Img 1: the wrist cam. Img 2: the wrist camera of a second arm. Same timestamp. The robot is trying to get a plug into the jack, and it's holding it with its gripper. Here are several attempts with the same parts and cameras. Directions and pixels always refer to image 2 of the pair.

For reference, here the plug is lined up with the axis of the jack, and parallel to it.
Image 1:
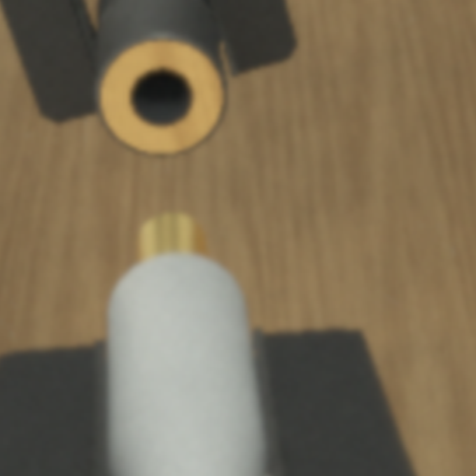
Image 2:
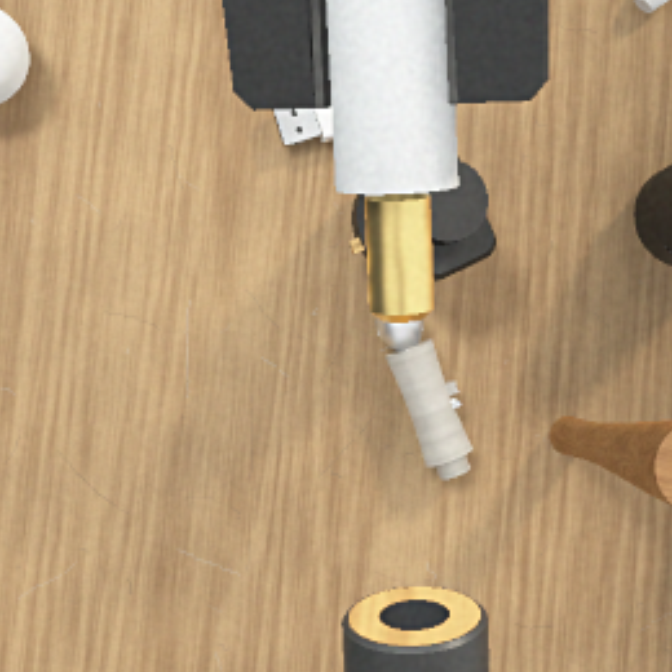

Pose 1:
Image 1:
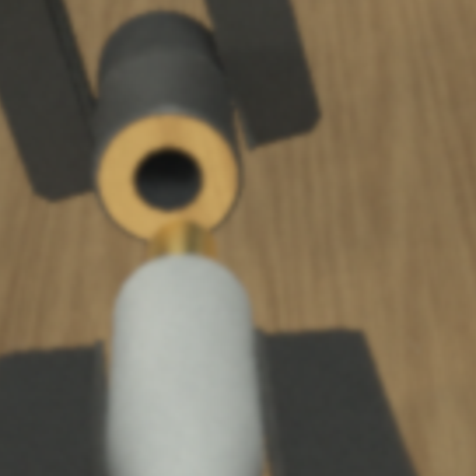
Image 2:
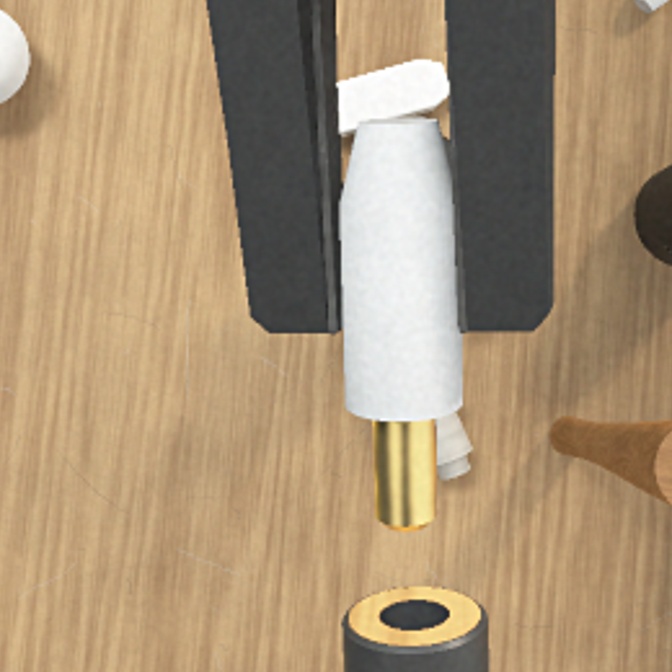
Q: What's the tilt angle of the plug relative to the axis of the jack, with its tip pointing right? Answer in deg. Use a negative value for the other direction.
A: -1

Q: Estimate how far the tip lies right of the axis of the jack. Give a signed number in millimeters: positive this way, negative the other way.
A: -0.4

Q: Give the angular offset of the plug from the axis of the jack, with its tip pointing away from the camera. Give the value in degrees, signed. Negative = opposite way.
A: +2

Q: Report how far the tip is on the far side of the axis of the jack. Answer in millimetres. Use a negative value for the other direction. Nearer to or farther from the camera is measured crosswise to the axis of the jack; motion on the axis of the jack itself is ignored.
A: +2.2

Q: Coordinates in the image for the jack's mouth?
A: (414, 615)

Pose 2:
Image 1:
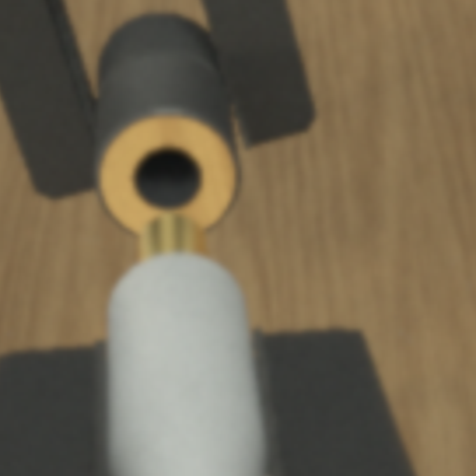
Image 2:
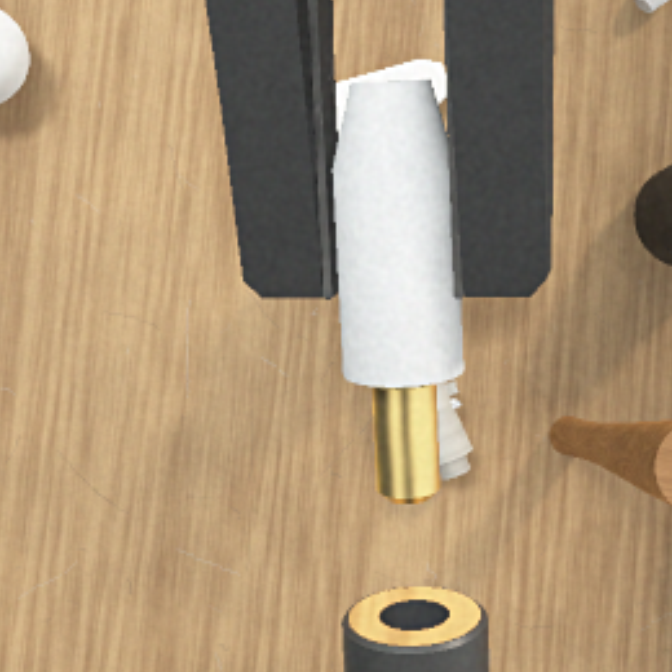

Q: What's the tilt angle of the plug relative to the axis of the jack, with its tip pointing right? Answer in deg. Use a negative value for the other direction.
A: 0

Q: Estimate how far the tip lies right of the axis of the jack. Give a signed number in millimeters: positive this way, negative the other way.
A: -0.1

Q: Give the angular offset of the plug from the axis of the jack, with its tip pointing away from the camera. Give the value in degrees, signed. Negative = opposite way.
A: 0

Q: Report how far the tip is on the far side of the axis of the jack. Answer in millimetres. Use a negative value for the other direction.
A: -0.3

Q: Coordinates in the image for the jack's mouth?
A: (414, 615)
